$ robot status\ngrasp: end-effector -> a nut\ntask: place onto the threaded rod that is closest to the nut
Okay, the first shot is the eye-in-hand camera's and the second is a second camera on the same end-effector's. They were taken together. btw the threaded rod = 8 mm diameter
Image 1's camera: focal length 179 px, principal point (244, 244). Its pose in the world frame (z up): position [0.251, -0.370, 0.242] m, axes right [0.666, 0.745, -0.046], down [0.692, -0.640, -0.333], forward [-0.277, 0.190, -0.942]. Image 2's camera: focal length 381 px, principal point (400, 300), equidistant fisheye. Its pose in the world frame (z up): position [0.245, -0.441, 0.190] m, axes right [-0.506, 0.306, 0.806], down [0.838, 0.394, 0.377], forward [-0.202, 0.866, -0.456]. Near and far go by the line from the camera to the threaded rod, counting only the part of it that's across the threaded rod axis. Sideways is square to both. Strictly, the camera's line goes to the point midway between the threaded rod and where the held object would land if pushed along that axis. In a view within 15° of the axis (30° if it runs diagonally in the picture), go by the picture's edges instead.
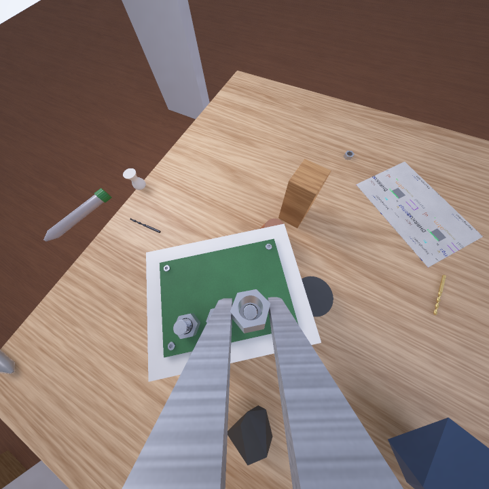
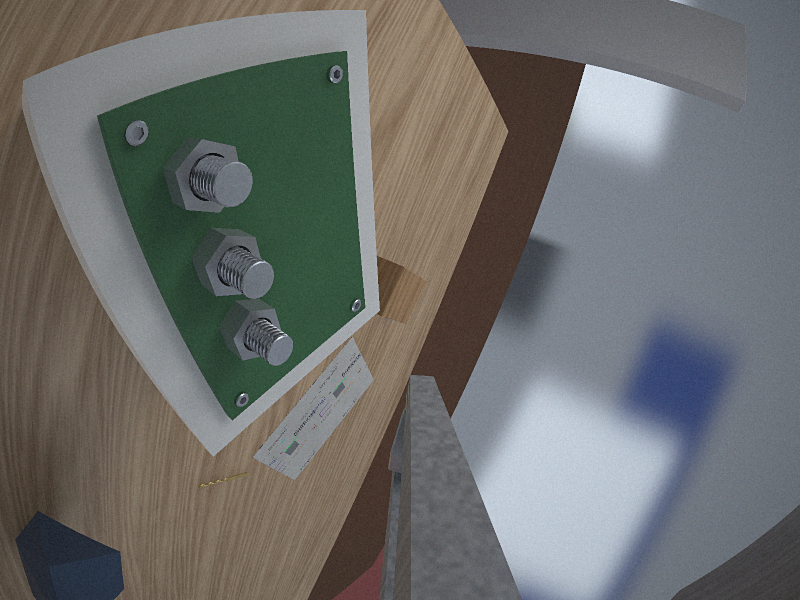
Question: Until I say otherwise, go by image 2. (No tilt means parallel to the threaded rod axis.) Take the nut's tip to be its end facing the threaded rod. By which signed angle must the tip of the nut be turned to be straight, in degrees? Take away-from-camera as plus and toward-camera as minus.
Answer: +14°

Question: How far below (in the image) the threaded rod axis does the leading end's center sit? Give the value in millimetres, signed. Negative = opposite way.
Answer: 0.3

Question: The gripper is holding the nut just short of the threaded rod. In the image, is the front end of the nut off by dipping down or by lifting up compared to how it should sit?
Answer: down

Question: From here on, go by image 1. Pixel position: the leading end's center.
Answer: (250, 313)

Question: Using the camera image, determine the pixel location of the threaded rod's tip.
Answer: (250, 312)

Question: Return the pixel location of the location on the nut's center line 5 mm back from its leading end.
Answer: (250, 309)

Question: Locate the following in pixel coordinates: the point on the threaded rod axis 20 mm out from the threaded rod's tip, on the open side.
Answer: (249, 313)

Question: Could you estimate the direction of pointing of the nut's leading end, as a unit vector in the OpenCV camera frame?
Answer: [0.02, 0.64, 0.76]

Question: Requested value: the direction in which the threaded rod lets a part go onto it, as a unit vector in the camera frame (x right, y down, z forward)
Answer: [0.05, 0.33, 0.94]

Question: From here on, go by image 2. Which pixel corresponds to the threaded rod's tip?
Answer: (281, 351)

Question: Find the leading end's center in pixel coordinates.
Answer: (398, 432)

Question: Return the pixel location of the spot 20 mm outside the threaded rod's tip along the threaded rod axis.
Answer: (346, 396)

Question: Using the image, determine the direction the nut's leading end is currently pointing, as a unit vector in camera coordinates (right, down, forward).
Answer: [-0.96, -0.25, 0.16]

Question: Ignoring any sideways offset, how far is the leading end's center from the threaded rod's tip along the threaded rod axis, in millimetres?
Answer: 33.0 mm

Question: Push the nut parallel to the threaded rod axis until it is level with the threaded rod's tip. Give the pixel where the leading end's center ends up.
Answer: (281, 353)

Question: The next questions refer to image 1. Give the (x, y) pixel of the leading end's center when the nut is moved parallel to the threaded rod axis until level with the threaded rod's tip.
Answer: (251, 312)

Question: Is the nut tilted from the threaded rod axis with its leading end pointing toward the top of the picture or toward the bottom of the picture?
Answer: Down

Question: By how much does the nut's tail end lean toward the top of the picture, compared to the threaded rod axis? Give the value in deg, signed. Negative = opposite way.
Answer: 21
